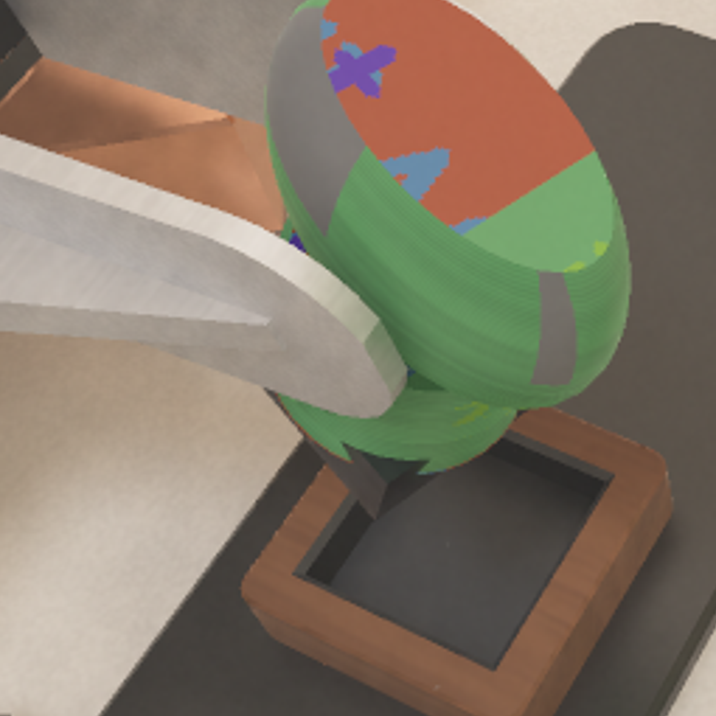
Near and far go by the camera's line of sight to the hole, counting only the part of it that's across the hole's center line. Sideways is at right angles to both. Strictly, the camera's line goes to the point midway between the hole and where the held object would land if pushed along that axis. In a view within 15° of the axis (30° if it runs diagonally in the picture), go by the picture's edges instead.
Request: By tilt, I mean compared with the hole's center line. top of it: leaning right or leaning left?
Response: right
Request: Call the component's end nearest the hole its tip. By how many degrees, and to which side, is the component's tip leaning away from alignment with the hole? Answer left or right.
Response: 16 degrees, left
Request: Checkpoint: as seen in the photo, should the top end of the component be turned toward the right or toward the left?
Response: left
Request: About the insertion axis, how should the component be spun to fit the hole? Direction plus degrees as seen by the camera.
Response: CCW 18°
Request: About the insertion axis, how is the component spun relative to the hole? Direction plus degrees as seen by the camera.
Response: CW 18°
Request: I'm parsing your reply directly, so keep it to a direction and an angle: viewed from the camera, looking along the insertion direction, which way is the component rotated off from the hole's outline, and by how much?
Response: clockwise 18°
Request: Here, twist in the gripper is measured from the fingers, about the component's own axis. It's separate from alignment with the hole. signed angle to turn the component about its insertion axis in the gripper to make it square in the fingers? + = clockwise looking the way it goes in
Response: -19°
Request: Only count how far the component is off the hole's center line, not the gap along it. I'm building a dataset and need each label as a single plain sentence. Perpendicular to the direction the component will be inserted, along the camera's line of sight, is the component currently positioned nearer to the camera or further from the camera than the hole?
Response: It is positioned further from the camera.
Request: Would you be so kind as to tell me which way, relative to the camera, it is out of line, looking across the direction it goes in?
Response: Away from the camera
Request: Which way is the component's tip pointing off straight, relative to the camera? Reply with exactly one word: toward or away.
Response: away
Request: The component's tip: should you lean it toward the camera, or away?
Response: toward
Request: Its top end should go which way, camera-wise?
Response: Away from the camera.
